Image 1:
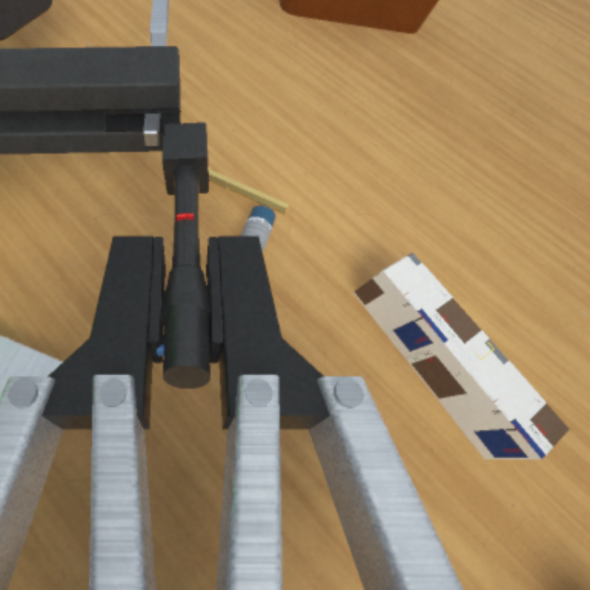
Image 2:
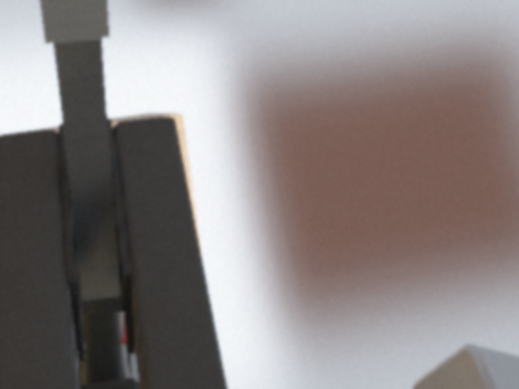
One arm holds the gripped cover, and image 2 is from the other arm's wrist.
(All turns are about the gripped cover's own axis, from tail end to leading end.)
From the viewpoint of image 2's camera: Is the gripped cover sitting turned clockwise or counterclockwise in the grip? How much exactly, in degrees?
4° clockwise
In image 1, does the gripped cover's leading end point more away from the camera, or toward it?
away
